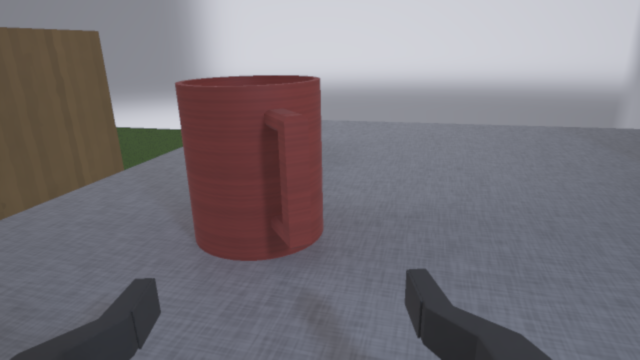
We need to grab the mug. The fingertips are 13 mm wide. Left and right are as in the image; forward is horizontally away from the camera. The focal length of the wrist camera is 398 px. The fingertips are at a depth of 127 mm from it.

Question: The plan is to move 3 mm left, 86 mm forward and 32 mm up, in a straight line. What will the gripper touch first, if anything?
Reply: Nothing

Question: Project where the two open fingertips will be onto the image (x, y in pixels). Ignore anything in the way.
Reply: (208, 138) and (366, 133)

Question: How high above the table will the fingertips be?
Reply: 74 mm

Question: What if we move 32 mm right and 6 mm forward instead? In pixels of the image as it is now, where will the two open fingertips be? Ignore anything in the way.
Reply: (261, 282) and (495, 274)

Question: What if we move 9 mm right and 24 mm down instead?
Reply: (194, 355) and (426, 346)

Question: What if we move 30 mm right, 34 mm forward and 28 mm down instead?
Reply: (271, 303) and (457, 297)

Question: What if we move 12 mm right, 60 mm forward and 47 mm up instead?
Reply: (224, 115) and (409, 111)
